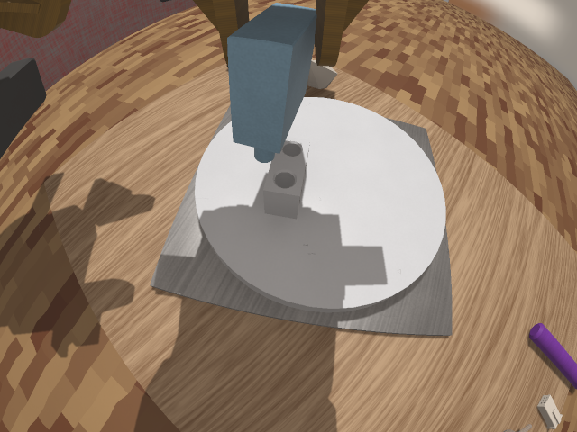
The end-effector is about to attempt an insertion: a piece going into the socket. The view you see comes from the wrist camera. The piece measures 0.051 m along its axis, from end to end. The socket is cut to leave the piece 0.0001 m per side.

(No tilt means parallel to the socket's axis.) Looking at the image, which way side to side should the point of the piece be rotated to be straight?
Right
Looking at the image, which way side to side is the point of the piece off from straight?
Left
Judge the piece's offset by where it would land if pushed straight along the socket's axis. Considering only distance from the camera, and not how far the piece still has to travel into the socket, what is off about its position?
It is too far from the camera
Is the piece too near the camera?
No
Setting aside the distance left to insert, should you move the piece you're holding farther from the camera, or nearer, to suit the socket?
Nearer
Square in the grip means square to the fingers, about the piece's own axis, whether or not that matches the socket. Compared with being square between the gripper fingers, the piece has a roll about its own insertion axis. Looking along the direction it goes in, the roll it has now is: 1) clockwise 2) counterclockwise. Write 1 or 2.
1
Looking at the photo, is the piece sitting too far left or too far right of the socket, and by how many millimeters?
Too far left, 7.3 mm
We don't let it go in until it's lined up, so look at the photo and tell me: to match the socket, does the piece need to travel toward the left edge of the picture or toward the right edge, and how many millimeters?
Toward the right edge, 7.3 mm
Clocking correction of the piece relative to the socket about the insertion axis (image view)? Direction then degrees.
CCW 5 deg
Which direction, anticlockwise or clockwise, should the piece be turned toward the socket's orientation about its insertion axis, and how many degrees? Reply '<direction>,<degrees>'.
anticlockwise,5
